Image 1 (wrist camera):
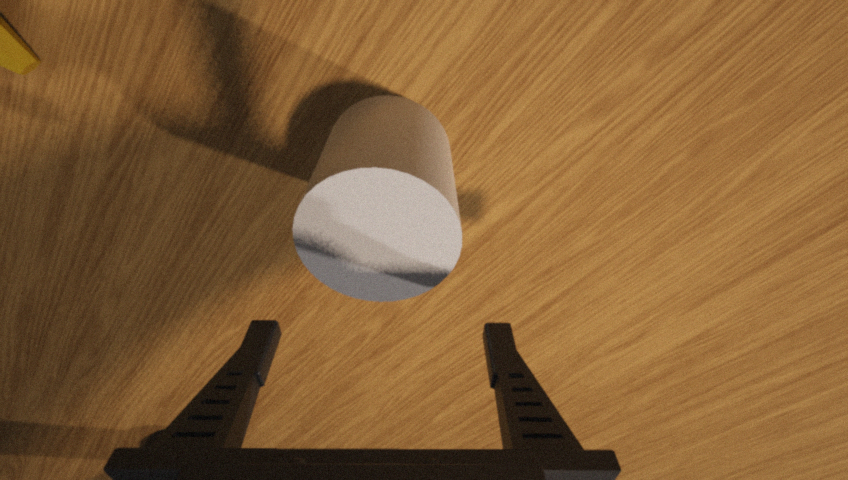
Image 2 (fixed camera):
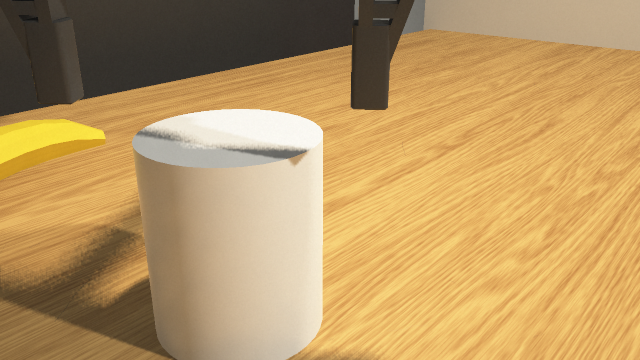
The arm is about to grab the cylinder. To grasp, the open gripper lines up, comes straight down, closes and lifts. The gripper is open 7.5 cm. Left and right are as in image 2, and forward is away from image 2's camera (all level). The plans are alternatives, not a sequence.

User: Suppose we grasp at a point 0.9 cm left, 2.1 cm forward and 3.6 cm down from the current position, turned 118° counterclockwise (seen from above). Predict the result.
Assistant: It's held firmly, and lifts cleanly.

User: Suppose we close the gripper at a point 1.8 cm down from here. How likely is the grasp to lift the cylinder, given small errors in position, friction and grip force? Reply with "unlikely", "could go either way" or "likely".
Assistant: unlikely

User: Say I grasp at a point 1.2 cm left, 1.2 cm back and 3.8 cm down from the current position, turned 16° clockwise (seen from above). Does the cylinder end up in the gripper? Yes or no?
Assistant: No

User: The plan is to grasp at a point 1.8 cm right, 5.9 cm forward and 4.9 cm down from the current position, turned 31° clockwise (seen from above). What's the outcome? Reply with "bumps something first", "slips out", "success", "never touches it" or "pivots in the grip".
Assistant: never touches it

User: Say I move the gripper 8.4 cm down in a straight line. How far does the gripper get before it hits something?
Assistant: About 6.5 cm

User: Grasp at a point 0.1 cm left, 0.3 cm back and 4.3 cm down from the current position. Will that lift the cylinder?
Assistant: No.
